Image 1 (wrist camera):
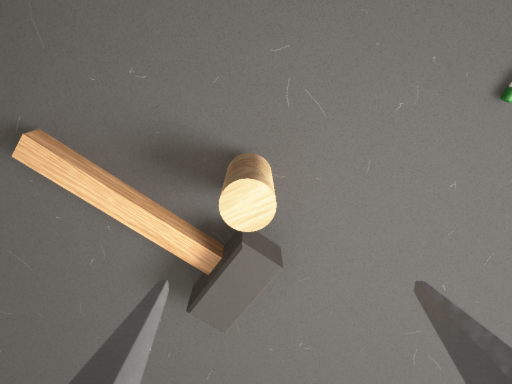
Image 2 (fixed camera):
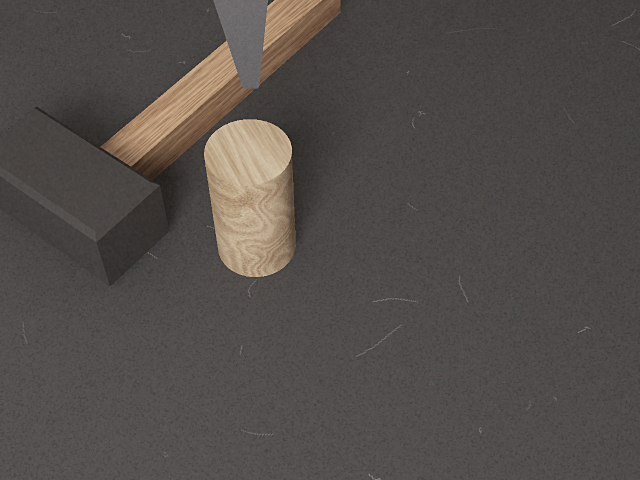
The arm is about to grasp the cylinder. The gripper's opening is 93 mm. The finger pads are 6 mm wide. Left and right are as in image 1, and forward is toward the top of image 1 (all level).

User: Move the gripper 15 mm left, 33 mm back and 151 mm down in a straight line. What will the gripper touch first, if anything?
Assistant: Nothing
